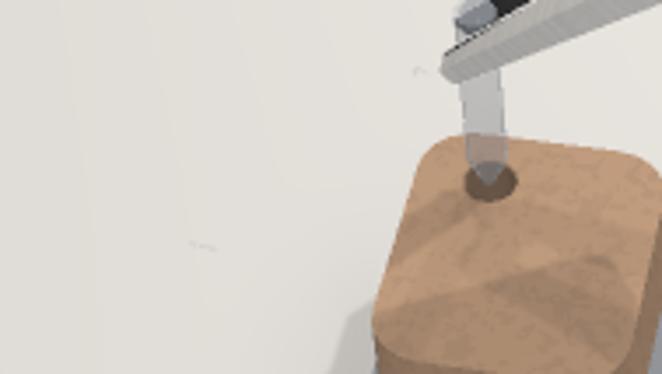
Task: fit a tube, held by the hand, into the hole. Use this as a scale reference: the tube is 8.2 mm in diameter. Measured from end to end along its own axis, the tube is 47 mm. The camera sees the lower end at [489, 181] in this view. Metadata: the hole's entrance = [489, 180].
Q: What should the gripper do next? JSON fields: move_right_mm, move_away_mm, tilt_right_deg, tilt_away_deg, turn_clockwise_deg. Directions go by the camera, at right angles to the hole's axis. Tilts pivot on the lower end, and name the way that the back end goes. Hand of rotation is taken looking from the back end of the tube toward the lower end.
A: {"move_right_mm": 0.1, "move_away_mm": 0.3, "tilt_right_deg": 0, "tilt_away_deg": 0, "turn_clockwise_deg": 0}
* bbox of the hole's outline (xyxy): [463, 161, 516, 200]
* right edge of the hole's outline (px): [516, 178]
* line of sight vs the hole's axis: 43°
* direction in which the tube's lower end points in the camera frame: [0.10, 0.81, 0.58]
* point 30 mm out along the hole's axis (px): [480, 75]
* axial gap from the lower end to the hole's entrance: 0 mm
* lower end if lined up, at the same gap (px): [489, 180]
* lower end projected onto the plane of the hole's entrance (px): [489, 182]
